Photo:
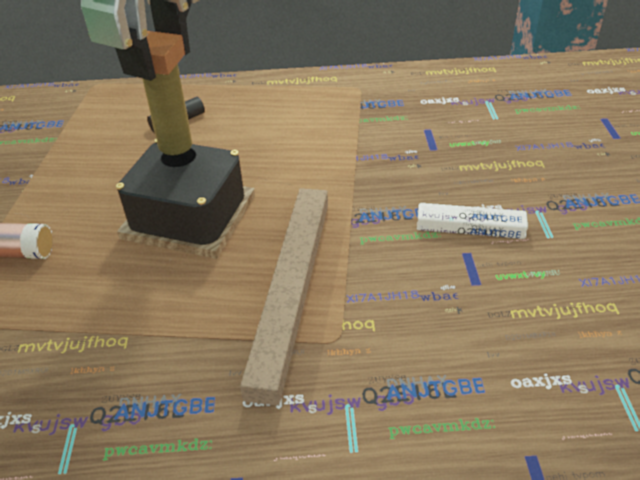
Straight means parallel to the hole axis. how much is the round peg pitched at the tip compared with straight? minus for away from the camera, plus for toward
-2.6°
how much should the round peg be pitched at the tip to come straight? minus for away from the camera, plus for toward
+2.6°
